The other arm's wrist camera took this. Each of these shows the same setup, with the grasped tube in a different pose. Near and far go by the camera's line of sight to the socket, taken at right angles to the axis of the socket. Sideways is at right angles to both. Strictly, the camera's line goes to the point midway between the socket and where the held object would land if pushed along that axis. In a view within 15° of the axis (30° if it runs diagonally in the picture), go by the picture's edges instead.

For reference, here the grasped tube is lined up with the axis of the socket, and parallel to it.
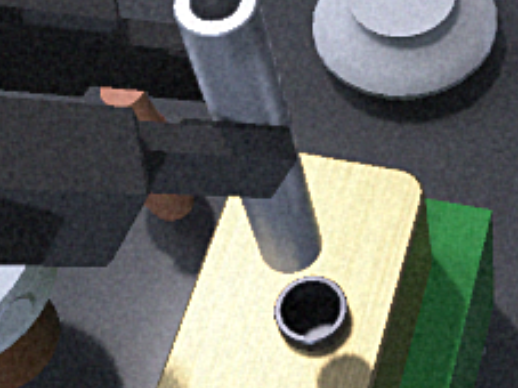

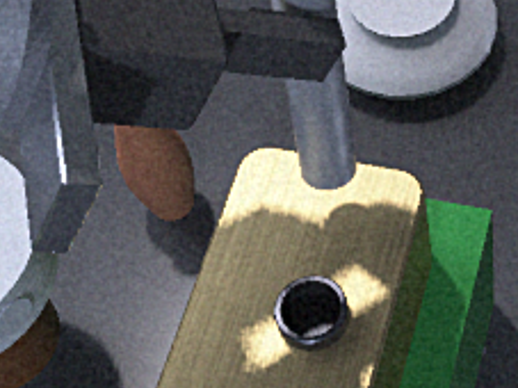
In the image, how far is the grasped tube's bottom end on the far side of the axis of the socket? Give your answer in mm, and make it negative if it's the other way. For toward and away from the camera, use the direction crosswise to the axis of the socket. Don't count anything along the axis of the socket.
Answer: 26.1
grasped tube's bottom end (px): [328, 169]

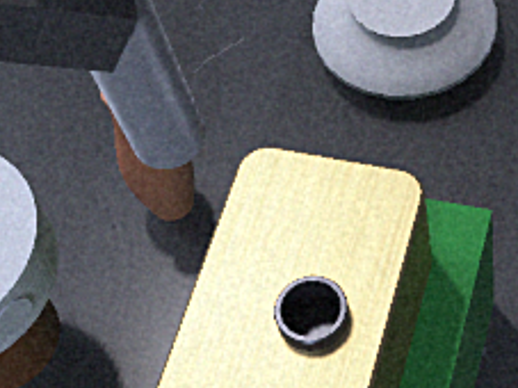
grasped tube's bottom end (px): [168, 136]

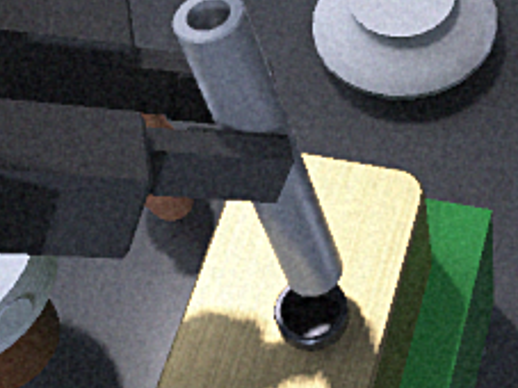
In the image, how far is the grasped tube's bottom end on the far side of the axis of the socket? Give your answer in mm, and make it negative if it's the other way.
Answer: 3.9
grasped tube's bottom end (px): [314, 271]
